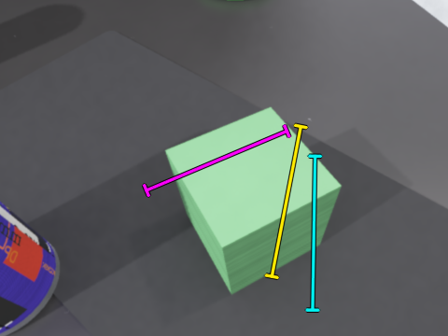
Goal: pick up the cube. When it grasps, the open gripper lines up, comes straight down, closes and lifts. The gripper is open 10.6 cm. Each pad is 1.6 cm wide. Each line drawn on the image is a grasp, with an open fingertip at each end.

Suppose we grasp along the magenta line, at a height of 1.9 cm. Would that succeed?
No
